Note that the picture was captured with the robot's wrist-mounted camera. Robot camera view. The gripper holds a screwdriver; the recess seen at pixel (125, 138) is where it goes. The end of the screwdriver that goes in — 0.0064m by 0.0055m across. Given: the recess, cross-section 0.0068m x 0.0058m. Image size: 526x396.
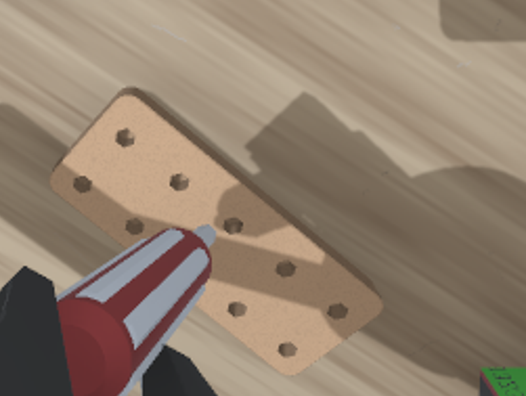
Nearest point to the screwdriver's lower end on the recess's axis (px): [122, 151]
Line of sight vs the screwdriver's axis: 16°
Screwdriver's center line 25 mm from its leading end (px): [188, 251]
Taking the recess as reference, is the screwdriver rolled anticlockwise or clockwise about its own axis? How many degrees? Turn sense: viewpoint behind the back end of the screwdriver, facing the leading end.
0°
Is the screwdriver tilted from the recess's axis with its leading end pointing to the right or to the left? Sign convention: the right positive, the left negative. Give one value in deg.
14
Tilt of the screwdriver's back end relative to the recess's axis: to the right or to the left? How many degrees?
Left, 14°
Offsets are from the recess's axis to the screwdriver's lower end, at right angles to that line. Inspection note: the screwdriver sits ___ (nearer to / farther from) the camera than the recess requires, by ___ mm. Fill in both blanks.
Farther from, 25.4 mm
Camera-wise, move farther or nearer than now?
Nearer
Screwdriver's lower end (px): [206, 233]
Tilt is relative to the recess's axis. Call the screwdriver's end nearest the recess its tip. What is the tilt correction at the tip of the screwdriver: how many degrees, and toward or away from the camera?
16° toward the camera
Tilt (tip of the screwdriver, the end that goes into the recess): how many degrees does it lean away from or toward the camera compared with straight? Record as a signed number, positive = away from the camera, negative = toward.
16°
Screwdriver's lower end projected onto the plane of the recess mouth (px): [205, 215]
